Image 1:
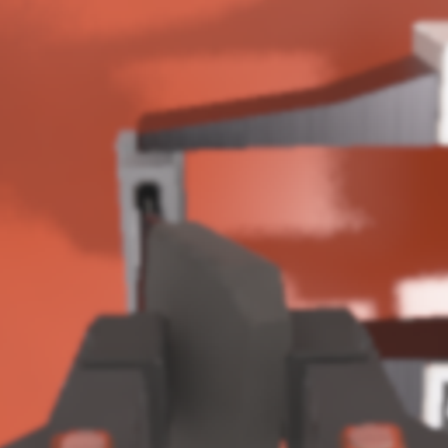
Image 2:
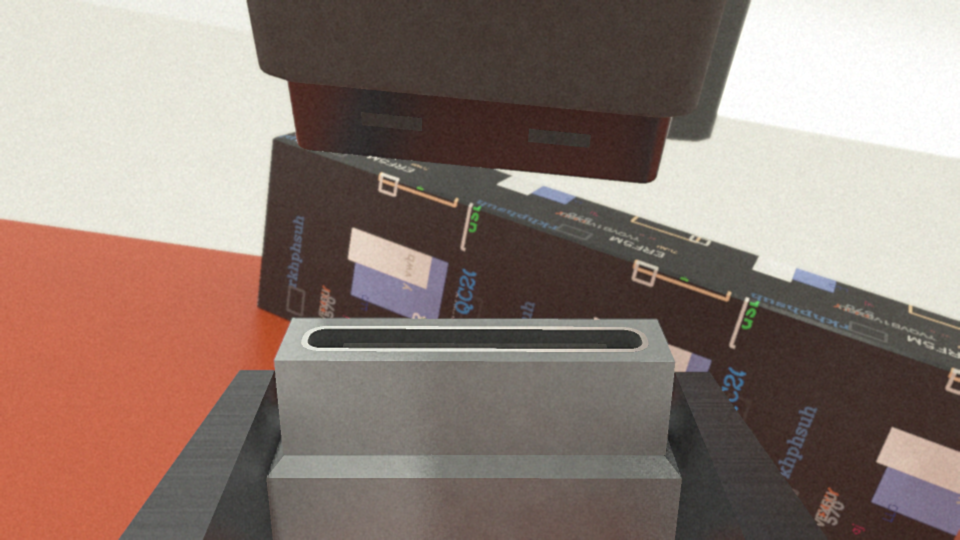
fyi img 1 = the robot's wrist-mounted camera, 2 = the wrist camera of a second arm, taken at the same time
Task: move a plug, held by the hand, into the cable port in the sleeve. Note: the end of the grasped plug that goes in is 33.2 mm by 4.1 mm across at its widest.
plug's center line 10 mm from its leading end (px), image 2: (479, 63)

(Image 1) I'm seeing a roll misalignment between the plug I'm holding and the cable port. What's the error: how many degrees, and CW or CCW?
6° CW

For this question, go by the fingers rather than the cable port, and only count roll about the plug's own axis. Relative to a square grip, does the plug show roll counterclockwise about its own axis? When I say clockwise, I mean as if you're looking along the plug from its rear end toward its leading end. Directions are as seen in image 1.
no
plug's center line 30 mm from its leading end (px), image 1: (231, 383)
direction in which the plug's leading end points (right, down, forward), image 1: [-0.42, -0.29, 0.86]
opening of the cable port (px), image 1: (151, 271)
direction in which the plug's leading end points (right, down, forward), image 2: [-0.03, 0.65, 0.76]

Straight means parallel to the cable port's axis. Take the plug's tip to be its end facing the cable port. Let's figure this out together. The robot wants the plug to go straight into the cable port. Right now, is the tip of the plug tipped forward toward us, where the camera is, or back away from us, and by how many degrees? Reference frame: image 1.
Back away from us, 7 degrees.
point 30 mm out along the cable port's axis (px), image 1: (141, 342)
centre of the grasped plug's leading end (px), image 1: (145, 313)

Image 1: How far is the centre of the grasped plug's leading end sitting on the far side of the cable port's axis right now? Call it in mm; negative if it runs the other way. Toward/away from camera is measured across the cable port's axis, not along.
0.0
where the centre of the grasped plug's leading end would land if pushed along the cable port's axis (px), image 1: (151, 271)
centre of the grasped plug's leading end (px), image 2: (476, 154)
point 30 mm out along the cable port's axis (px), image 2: (477, 32)
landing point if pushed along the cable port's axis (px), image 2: (475, 339)
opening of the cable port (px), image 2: (475, 339)

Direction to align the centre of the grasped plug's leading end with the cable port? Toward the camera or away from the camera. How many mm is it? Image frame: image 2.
0.0 mm

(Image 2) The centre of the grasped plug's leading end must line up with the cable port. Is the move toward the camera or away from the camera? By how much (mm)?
0.0 mm
